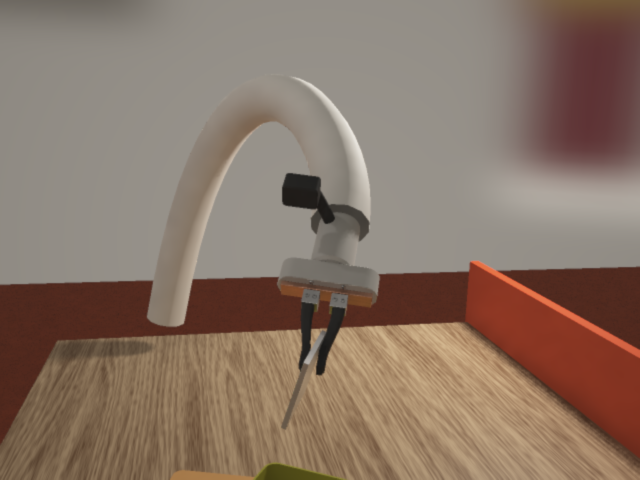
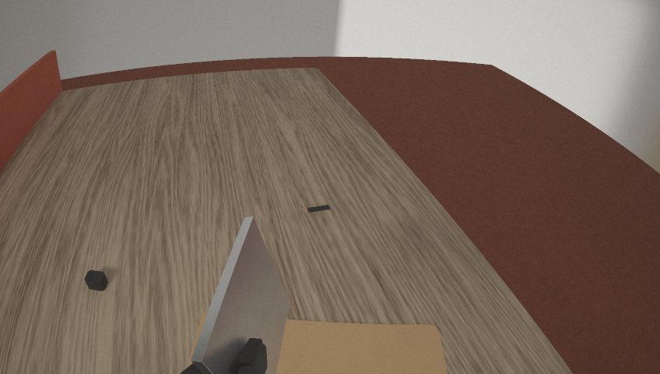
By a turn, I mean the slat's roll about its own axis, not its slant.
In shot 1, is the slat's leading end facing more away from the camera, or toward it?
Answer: toward

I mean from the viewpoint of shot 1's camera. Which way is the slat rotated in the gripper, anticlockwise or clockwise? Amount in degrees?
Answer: 12 degrees clockwise

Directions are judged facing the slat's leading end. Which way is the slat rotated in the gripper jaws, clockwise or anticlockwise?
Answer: clockwise
